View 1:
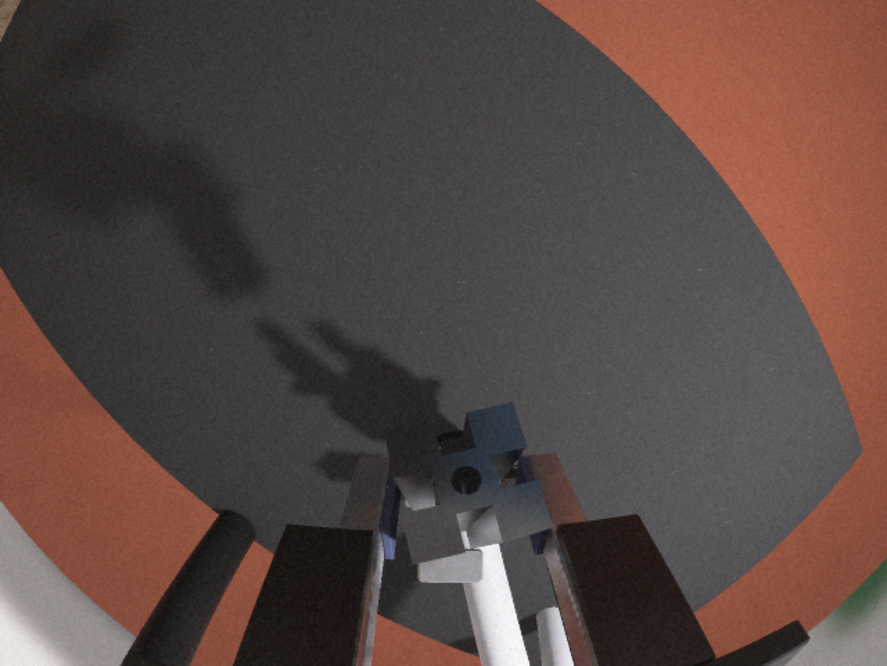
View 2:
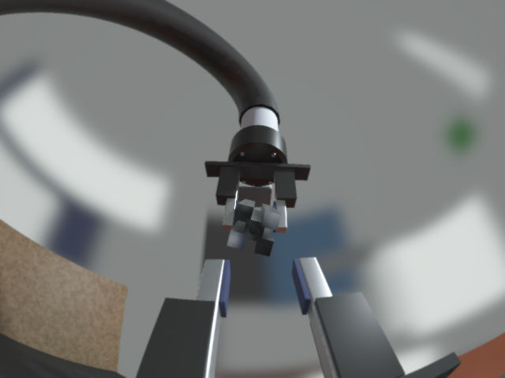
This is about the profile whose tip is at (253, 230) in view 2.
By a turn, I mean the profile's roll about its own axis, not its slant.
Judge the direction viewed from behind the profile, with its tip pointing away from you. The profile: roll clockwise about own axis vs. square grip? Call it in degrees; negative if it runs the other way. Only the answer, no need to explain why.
-12.7

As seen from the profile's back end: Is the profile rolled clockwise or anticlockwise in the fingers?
anticlockwise

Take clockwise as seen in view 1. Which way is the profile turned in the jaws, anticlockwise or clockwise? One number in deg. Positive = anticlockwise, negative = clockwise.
12.7
